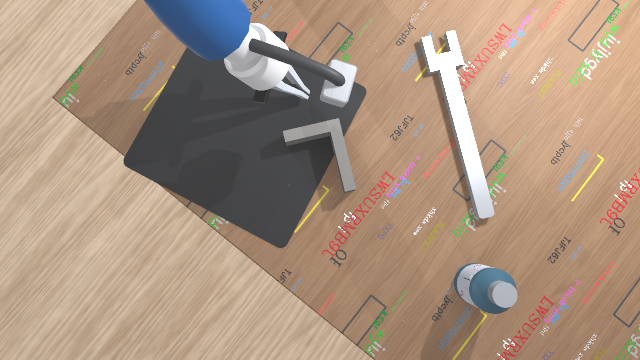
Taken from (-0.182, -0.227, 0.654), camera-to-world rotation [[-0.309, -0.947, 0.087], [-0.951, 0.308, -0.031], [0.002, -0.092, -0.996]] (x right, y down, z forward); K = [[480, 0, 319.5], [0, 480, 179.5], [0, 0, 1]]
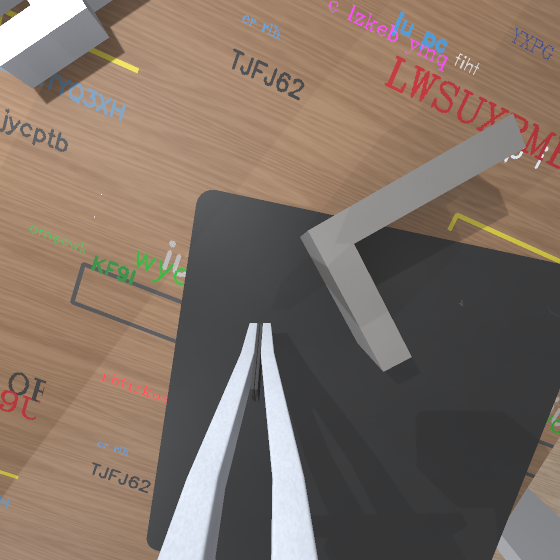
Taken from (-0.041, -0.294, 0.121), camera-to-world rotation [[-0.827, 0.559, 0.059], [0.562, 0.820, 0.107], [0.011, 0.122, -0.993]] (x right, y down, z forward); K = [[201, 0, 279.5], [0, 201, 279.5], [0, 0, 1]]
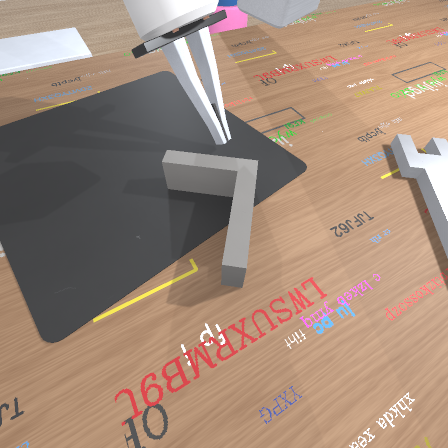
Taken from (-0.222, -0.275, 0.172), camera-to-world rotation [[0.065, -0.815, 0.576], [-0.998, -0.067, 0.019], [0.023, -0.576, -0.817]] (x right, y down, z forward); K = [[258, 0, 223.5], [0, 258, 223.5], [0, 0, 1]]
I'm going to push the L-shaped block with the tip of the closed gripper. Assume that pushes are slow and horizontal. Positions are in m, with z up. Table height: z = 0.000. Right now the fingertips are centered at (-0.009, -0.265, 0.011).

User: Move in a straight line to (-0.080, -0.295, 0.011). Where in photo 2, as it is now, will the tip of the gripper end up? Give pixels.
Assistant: (337, 213)

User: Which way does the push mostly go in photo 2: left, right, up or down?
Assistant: up

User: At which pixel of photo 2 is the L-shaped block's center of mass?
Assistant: (378, 240)

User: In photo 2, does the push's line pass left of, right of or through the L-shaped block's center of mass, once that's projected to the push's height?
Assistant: Left of it

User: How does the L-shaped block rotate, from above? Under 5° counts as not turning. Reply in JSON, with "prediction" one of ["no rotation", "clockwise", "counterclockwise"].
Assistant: {"prediction": "clockwise"}

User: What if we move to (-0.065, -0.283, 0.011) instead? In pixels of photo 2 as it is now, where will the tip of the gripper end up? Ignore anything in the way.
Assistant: (326, 247)

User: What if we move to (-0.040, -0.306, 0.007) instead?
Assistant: (265, 238)

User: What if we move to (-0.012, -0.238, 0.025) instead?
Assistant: (292, 377)
